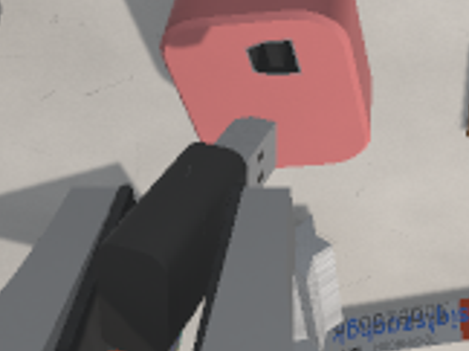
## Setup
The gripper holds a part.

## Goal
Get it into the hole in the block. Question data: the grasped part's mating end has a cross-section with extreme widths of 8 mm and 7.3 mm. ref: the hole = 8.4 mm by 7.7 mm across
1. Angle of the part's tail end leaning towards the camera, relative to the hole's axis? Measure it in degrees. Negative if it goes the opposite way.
20
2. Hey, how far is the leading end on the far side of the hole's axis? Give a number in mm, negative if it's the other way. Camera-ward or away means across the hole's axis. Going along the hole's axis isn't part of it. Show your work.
Leading end at (255, 139), hole at (273, 58)
Gap along the axis ≈ 13.3 mm
Pushed straight in, it lands at (267, 68)
Its miss has a component of 10.8 px further from the camera
Scale that way ≈ 3.74 px/mm
Offset = 10.8 / 3.74 = 2.9 mm
So: 2.9
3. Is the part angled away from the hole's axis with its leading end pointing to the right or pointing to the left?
Right
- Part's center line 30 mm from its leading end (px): (141, 289)
